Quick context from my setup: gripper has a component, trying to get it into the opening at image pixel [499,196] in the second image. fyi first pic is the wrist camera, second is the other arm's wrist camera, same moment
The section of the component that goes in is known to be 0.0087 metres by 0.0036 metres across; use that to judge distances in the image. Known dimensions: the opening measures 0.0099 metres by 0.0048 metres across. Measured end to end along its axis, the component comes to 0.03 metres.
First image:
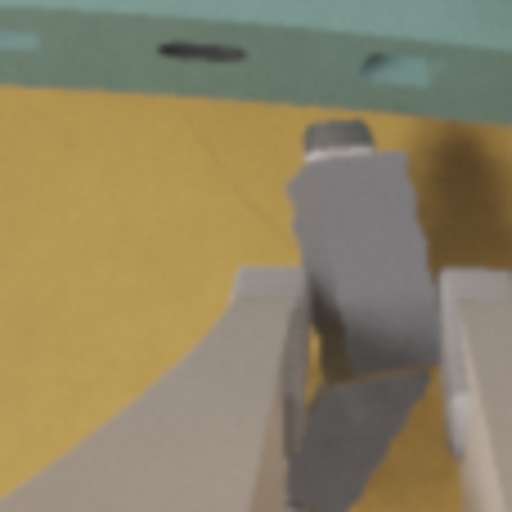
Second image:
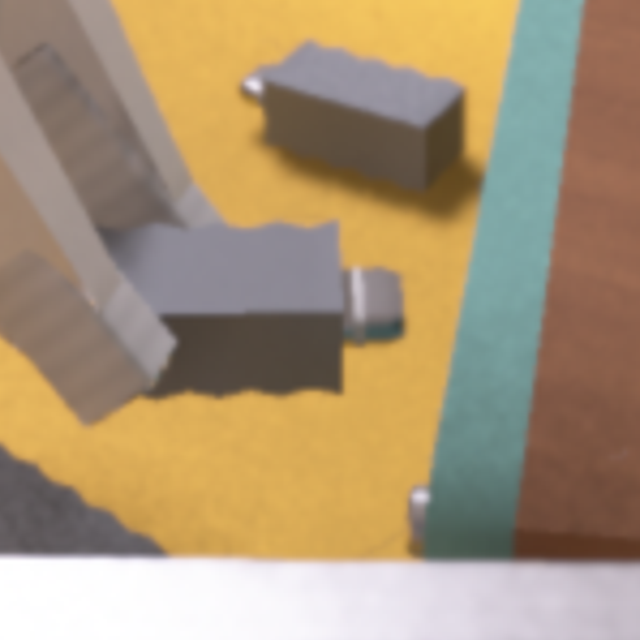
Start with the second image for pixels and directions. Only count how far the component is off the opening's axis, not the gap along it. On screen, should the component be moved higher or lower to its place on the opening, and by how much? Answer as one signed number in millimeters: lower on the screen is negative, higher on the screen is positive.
+10.8 mm

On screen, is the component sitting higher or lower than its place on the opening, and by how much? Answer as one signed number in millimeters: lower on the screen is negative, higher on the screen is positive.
-10.8 mm

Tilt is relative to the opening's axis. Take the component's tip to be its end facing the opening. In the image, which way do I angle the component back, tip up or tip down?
Tip down

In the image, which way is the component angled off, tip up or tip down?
Tip up

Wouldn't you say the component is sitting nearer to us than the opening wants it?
Yes

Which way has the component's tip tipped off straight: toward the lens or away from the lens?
Away from the lens, by 11°.
